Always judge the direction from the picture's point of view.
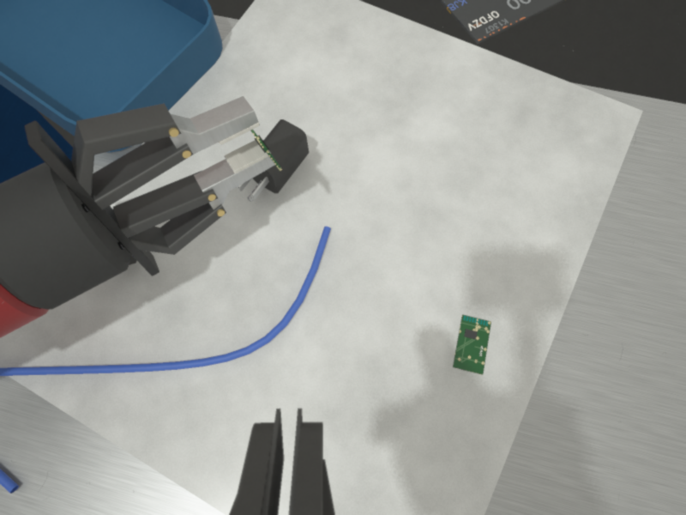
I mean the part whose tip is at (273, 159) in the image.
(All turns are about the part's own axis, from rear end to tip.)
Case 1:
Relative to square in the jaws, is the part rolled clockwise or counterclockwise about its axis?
Counterclockwise
